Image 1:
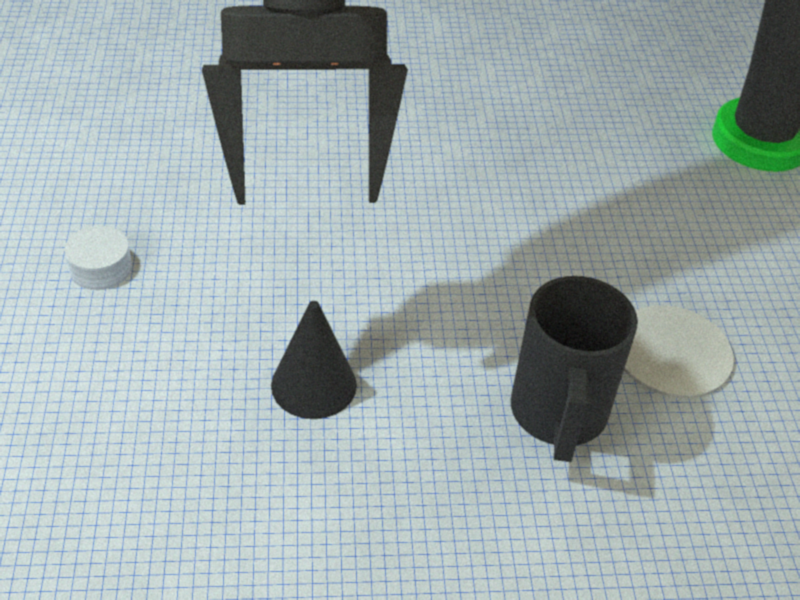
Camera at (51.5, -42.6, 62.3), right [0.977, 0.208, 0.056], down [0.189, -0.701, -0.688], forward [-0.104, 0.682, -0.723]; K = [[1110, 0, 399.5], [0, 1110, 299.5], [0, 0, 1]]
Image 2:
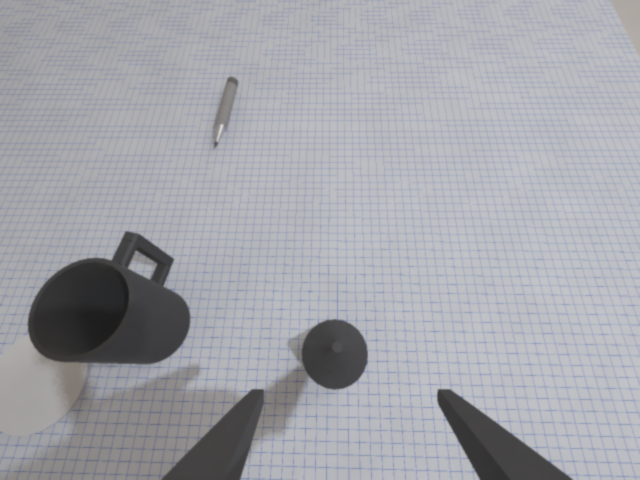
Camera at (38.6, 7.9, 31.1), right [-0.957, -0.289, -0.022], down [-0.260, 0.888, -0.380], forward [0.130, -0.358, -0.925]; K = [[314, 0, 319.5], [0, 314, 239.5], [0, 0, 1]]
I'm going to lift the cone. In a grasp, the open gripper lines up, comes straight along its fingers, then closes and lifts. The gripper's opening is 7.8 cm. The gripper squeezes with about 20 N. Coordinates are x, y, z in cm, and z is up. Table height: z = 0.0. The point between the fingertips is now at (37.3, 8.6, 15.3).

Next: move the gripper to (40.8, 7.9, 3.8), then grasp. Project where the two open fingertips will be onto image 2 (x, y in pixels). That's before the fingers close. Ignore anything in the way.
(252, 361) and (348, 361)

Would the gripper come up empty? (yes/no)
yes
